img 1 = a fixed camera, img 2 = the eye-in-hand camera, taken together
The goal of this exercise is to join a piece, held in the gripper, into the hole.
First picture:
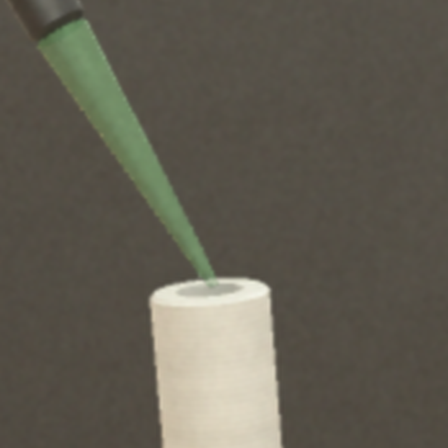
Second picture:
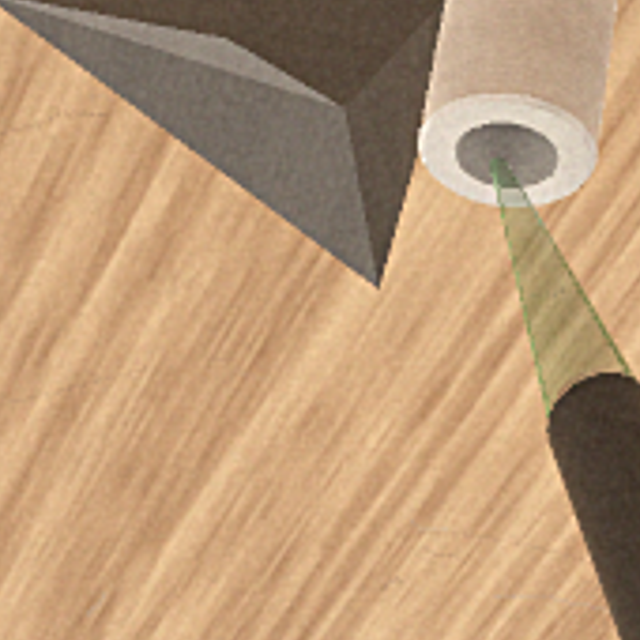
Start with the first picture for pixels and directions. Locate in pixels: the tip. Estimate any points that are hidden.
(214, 286)
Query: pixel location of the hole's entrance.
(209, 290)
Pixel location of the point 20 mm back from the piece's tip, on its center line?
(110, 113)
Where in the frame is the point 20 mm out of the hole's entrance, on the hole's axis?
(192, 90)
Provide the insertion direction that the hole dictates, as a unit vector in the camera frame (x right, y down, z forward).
[0.05, 0.98, 0.21]
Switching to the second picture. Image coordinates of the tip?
(498, 164)
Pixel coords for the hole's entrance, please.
(506, 155)
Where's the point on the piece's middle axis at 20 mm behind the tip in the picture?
(562, 324)
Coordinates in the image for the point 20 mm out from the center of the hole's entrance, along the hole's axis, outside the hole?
(462, 422)
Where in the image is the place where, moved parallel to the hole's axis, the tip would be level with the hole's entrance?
(499, 159)
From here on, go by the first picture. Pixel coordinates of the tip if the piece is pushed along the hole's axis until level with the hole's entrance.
(214, 290)
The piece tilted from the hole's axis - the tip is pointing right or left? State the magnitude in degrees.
26° right
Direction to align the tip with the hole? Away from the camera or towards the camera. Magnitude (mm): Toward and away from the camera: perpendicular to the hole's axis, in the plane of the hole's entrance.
0.4 mm away
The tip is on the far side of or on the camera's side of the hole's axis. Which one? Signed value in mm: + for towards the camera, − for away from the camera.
0.4
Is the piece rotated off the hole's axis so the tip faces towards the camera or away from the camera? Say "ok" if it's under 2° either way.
Towards
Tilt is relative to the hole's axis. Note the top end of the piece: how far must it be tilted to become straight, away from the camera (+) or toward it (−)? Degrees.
-15°
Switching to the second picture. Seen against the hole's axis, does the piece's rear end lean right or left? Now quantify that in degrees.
15° right
